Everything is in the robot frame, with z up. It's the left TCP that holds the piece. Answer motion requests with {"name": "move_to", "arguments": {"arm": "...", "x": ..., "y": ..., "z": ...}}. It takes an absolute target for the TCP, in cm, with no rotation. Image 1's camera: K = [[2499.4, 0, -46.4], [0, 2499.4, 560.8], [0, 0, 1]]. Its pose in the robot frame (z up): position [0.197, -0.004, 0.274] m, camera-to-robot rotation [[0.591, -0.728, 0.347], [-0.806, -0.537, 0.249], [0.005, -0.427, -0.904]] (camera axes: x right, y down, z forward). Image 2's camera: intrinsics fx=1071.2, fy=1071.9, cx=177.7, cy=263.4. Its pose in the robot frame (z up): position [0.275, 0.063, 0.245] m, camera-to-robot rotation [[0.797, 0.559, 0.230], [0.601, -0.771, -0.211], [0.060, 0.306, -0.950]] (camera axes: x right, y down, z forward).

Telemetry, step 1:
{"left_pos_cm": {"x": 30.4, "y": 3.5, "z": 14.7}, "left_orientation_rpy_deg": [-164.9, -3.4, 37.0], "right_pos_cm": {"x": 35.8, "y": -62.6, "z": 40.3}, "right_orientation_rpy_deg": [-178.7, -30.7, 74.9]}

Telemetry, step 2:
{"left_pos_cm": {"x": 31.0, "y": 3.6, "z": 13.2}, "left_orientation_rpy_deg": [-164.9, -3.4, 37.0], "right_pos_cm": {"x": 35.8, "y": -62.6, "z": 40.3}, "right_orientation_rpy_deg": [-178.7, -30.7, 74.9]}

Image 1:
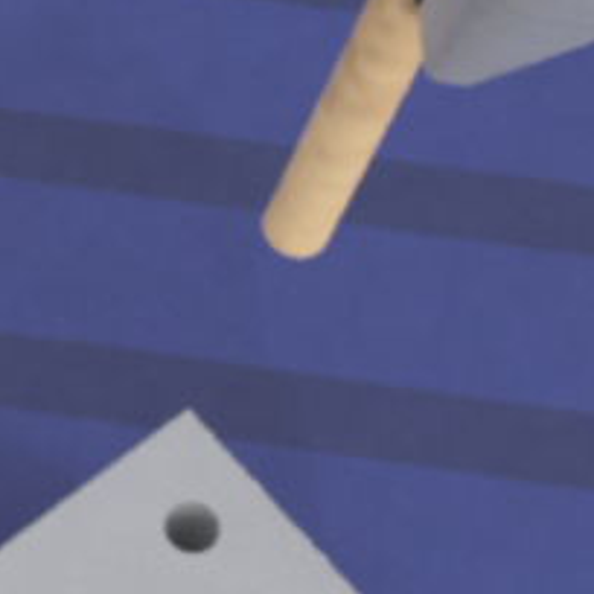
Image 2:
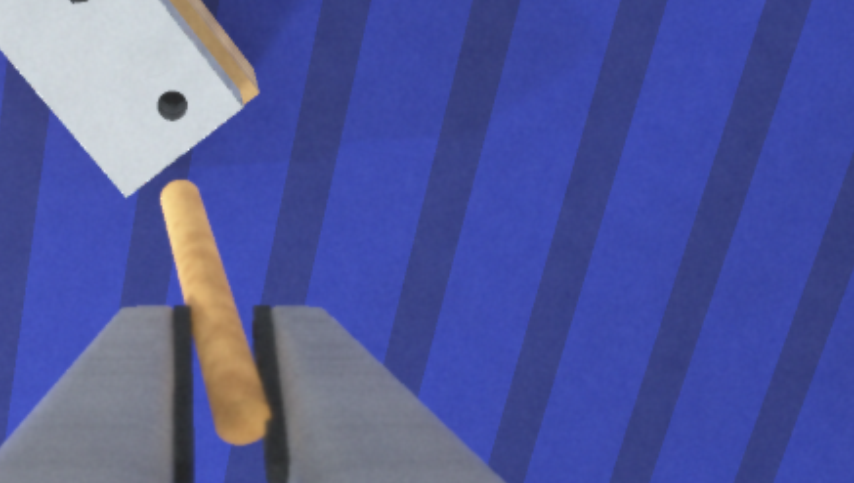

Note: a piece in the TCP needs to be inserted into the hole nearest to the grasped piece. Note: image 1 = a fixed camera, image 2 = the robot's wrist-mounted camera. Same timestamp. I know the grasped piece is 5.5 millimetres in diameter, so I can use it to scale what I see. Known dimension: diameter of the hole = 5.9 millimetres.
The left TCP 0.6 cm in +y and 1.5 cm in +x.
{"name": "move_to", "arguments": {"arm": "left", "x": 32.5, "y": 4.2, "z": 13.2}}
